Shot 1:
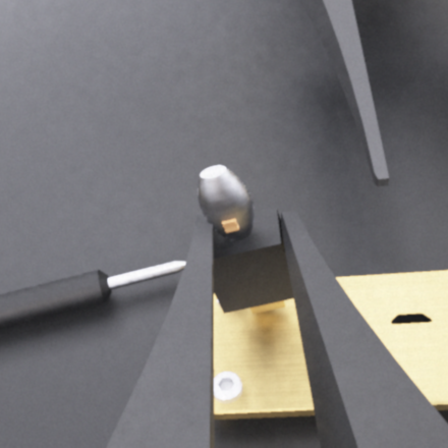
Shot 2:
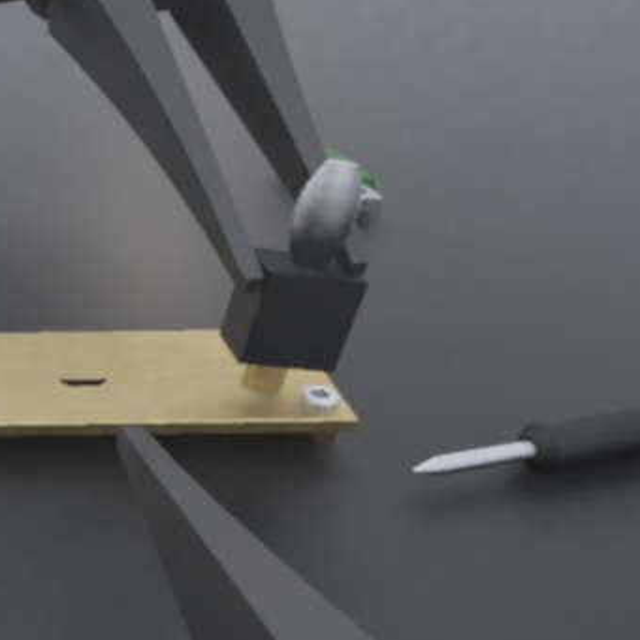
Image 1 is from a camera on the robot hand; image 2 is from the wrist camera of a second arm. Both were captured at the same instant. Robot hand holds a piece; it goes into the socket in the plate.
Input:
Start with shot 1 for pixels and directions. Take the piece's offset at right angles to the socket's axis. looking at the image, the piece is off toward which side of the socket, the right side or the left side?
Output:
the left side
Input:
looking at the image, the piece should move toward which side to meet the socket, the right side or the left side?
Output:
the right side
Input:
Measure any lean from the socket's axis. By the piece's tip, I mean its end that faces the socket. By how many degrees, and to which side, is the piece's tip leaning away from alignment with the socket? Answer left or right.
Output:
9 degrees, right
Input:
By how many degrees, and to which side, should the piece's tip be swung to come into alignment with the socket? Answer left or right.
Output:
9 degrees, left
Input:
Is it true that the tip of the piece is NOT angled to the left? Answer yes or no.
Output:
yes
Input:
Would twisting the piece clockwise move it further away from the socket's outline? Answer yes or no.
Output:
No
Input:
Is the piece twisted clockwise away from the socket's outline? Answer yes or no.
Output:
No
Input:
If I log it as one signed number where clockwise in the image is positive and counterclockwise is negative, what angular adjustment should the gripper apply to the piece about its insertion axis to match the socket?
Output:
3°
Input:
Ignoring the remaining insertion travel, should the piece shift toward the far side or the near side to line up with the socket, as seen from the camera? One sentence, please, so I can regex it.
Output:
It should shift toward the near side.
